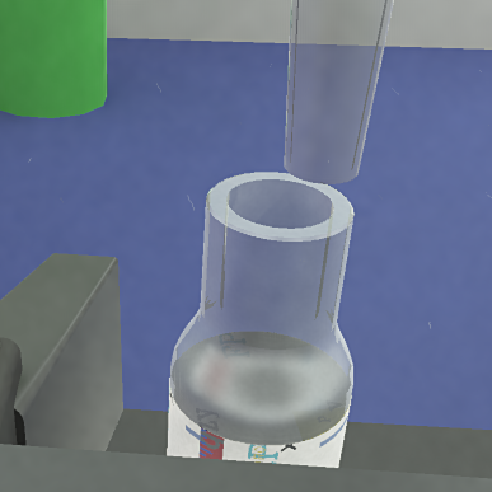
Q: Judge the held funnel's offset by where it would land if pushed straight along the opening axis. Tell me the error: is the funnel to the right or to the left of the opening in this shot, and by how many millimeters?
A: To the right, 5.3 millimeters

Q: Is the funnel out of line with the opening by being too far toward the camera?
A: Yes

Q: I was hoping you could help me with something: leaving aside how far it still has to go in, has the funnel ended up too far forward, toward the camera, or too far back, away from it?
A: forward
